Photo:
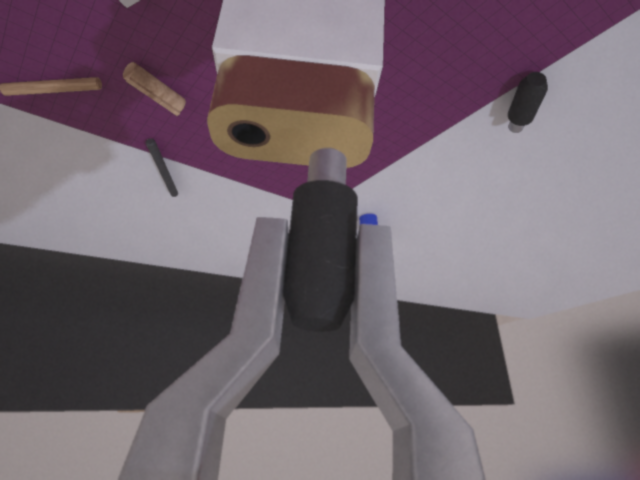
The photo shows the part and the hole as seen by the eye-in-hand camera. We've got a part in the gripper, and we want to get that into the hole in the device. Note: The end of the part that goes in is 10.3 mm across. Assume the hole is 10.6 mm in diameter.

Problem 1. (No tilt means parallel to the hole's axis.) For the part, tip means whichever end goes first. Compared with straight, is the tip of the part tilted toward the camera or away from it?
The tip is tilted 2.1° away from the camera.

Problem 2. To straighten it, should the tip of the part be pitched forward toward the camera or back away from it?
The tip should be pitched forward toward the camera.

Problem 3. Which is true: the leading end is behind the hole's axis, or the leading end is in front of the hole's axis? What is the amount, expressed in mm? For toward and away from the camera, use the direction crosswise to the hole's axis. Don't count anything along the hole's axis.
in front, 11.8 mm

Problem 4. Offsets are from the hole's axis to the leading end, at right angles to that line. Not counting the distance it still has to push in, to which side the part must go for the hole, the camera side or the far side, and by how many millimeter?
To the far side, 11.8 mm.

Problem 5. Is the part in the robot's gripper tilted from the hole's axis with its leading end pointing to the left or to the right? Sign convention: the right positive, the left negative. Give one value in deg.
-0.4

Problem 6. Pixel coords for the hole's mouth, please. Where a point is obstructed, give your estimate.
(248,134)

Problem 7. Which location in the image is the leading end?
(328,155)

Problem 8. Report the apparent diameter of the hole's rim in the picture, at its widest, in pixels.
35 px

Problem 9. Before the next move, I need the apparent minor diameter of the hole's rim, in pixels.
20 px

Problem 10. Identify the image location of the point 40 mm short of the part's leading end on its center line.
(318,290)

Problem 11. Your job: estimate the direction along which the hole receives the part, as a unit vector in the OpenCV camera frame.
[0.08, -0.91, 0.41]

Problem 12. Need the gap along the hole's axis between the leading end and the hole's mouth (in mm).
11.7 mm

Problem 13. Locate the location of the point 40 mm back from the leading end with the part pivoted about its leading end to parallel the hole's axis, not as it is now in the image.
(316,292)

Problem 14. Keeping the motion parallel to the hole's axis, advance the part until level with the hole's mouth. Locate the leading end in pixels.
(331,121)
